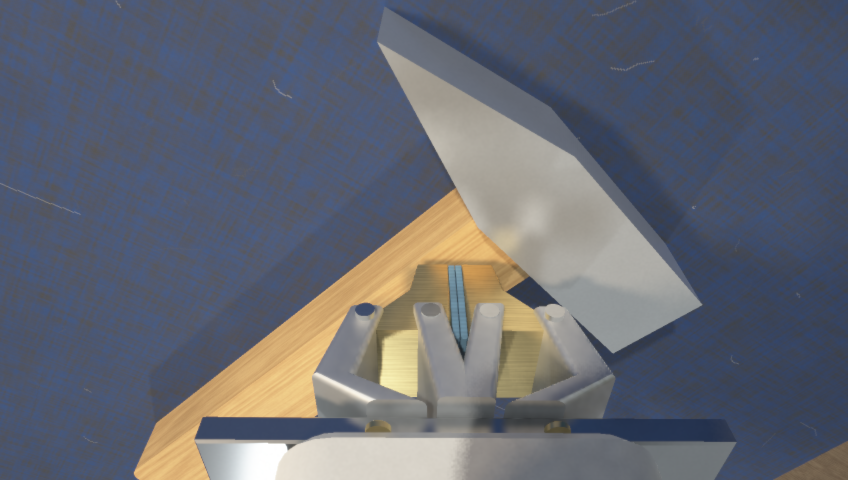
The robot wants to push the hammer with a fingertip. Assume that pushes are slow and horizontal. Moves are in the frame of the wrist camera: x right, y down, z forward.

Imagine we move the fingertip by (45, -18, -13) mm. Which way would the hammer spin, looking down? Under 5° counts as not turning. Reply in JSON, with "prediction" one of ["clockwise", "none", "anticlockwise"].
{"prediction": "anticlockwise"}
